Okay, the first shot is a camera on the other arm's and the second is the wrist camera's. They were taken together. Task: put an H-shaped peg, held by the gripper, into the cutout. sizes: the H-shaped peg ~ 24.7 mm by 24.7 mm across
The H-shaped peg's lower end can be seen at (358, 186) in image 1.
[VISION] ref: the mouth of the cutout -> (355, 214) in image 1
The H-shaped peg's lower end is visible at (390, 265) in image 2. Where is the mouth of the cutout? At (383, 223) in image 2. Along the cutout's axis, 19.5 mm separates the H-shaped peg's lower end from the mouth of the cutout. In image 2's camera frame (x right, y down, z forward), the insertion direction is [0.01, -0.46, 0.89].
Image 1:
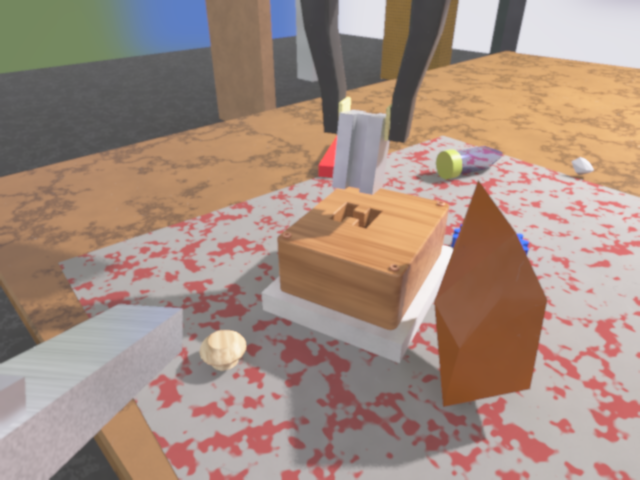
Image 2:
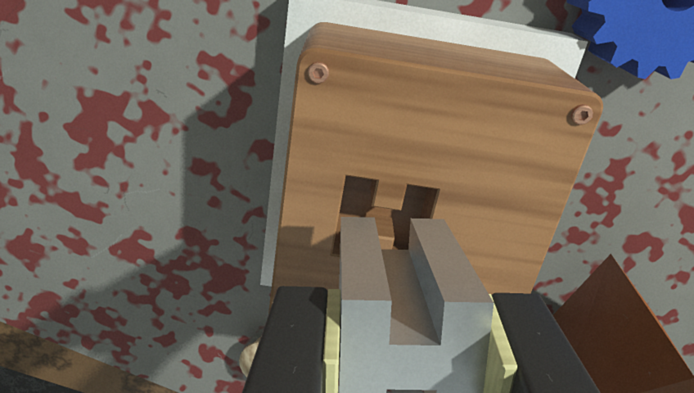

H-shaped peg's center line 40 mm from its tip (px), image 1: (366, 118)
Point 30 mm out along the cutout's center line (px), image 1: (357, 169)
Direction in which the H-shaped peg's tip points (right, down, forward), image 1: [-0.09, 0.92, 0.37]
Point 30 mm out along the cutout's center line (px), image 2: (389, 290)
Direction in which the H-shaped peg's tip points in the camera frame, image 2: [-0.01, -0.28, 0.96]
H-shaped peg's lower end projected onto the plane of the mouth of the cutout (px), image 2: (385, 225)
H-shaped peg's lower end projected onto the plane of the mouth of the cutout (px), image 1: (356, 215)
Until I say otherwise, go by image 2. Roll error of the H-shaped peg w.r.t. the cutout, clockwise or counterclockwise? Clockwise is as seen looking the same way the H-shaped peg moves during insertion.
Counterclockwise
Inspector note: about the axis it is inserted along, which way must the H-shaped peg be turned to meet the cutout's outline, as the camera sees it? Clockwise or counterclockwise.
clockwise
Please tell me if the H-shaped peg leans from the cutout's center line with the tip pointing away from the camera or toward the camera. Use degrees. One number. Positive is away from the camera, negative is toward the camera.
11
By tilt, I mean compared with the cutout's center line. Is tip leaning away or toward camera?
away
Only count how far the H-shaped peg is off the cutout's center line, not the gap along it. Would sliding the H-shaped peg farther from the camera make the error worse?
Yes
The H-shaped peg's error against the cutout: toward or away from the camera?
Away
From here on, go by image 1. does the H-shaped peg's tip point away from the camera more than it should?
no
